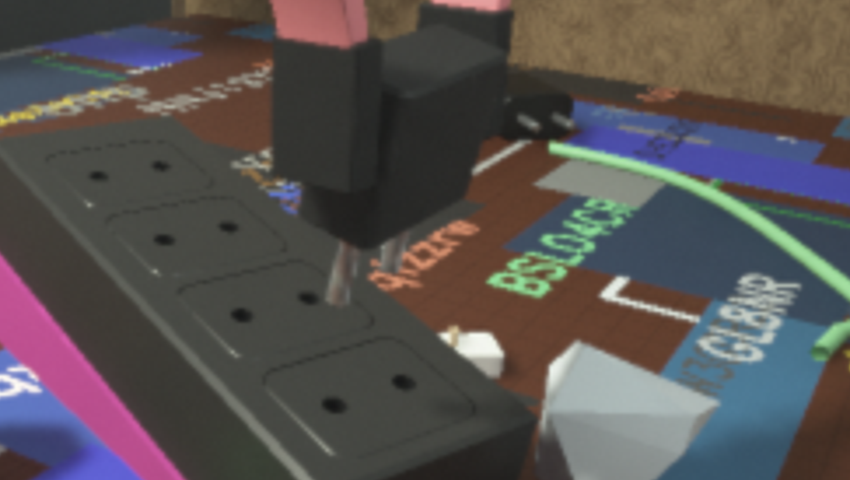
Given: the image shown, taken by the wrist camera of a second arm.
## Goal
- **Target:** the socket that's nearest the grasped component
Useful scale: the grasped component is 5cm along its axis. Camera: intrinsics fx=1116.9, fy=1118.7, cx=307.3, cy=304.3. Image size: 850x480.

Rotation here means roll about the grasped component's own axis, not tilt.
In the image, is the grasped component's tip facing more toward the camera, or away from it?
away
